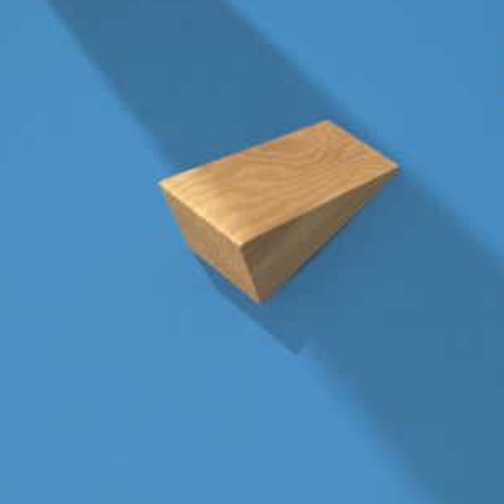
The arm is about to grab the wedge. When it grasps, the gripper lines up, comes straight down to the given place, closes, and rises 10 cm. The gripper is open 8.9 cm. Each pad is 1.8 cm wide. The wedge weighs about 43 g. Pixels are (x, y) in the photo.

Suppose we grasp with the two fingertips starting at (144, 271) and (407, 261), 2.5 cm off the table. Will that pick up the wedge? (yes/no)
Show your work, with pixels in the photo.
Way in: clear.
The fingers overlap it by 1.6 cm from their tips.
They only catch its edge, so the first finger pushes it aside.
Answer: no
